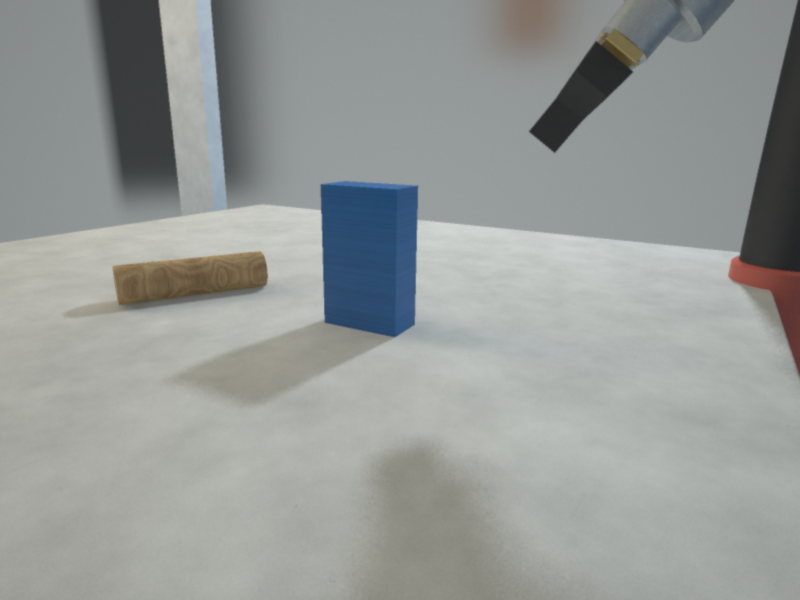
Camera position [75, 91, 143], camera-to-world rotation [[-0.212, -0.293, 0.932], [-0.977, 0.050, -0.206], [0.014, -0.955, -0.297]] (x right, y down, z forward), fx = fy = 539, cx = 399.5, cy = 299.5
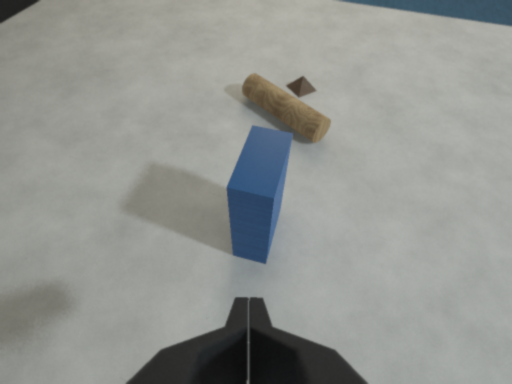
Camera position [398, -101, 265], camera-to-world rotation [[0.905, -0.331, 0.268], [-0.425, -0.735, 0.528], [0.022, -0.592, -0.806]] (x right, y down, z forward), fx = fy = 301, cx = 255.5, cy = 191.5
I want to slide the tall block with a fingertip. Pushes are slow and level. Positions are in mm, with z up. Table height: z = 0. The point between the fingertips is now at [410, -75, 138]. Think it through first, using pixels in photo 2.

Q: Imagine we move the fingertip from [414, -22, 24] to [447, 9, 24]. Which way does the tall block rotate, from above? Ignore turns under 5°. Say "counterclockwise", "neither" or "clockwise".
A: Center of mass: [259, 200]
Path: [225, 290] to [247, 243]
The line of the push goes through the center of mass.
That leaves almost no lever to turn it.
Answer: neither
